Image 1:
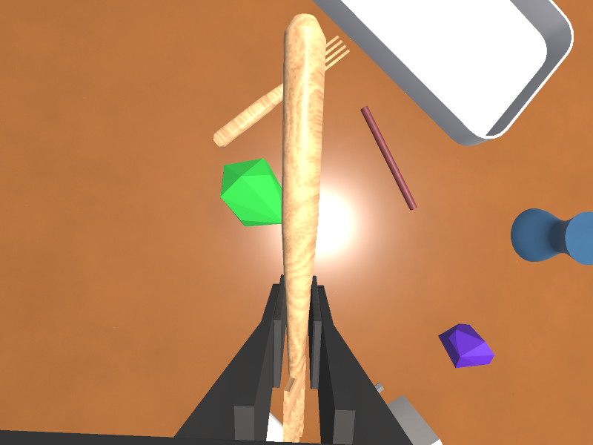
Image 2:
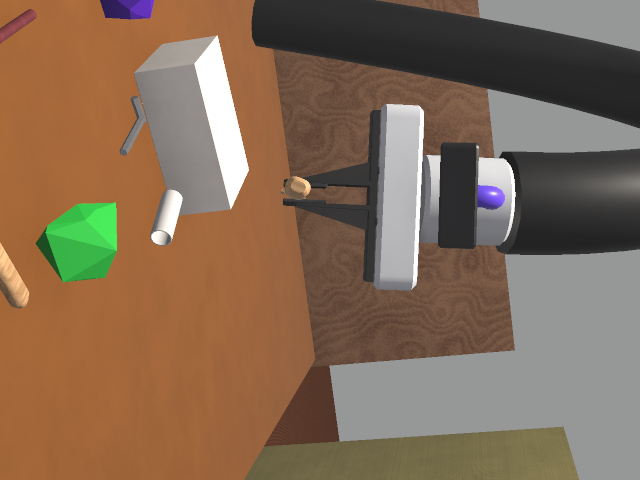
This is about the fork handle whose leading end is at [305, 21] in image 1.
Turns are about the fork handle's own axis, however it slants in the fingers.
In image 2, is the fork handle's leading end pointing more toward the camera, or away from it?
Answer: Toward
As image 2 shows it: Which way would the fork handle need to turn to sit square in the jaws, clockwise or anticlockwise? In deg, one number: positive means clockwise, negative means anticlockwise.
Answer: -18
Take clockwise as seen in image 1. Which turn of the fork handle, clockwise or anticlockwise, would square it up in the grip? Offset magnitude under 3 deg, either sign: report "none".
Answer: Clockwise
